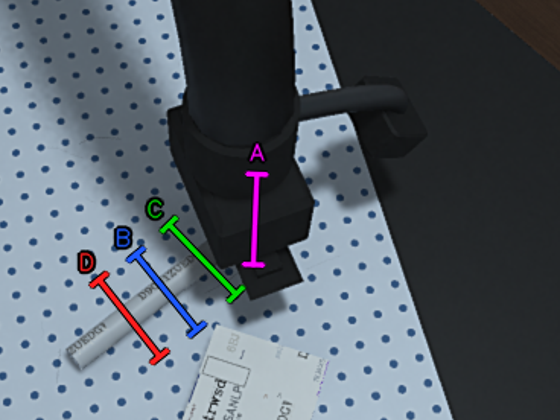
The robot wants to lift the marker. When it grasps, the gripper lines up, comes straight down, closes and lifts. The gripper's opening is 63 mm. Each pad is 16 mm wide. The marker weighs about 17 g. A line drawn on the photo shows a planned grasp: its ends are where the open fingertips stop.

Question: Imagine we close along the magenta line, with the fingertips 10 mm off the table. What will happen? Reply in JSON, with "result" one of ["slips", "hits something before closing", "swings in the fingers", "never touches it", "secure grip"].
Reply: {"result": "slips"}
